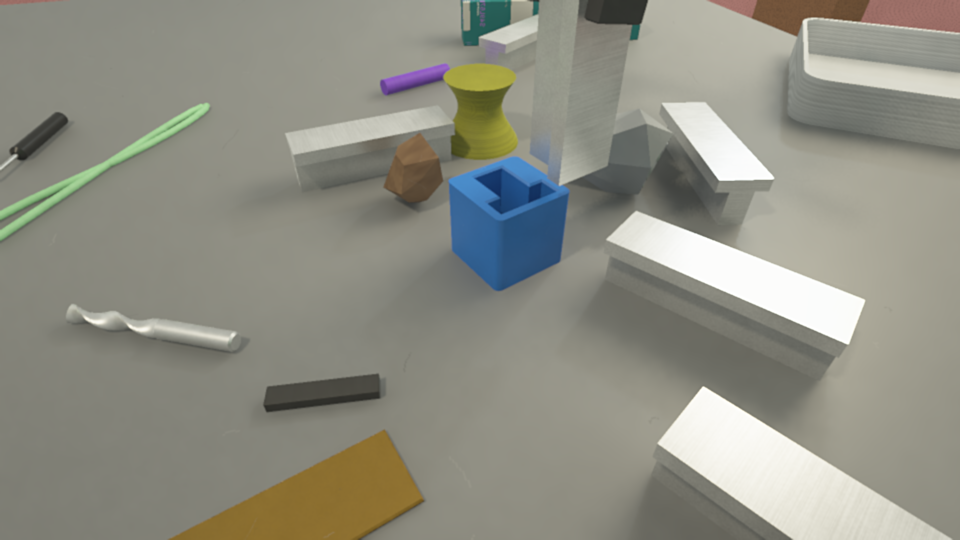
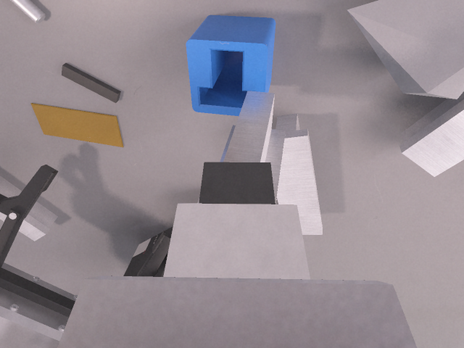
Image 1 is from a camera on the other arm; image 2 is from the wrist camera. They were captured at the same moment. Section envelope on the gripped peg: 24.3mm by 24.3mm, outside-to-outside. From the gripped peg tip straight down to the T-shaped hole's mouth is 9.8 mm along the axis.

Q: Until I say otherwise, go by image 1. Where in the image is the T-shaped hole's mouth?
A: (508, 185)

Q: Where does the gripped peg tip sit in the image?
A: (561, 162)

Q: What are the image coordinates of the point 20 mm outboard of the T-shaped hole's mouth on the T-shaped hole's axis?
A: (510, 138)

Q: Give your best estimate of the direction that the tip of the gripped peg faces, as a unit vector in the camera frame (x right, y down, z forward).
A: [0.00, 0.76, 0.65]

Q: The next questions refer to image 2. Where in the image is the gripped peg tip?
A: (259, 117)

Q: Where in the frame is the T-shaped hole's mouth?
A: (226, 81)

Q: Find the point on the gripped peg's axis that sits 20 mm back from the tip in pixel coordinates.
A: (252, 143)

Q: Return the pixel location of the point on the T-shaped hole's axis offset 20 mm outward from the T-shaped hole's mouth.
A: (216, 103)

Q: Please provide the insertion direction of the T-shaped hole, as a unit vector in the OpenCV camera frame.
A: [0.20, -0.66, 0.72]

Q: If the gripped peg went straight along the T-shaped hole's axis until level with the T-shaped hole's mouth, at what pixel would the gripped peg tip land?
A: (262, 105)

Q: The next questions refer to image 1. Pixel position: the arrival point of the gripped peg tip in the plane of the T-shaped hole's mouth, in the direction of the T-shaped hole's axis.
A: (559, 184)

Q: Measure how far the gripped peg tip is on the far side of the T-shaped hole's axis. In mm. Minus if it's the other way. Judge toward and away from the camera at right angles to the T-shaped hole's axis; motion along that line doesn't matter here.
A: 3.2

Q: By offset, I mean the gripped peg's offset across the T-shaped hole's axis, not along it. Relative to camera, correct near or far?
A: Near

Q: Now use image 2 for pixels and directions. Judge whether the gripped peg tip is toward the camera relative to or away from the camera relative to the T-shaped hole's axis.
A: away

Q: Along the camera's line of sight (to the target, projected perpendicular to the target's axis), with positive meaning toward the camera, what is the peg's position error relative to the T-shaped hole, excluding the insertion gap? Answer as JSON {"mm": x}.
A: {"mm": -5.8}
